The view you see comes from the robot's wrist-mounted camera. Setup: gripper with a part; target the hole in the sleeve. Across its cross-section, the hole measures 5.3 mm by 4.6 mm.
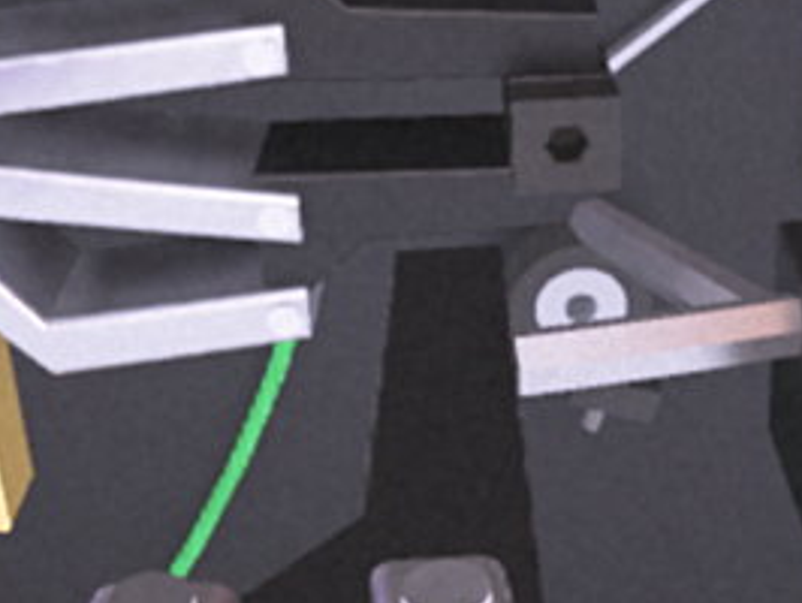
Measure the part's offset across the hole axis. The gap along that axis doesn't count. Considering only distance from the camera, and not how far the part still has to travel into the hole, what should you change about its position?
Move it farther from the camera
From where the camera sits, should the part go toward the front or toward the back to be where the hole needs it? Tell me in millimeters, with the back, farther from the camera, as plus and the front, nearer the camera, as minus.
+4.4 mm
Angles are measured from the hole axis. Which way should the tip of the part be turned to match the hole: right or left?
Right
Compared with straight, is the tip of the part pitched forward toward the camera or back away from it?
The tip is pitched back away from the camera.
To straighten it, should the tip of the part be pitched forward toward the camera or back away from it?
The tip should be pitched forward toward the camera.
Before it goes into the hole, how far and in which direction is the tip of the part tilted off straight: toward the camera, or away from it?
15° away from the camera
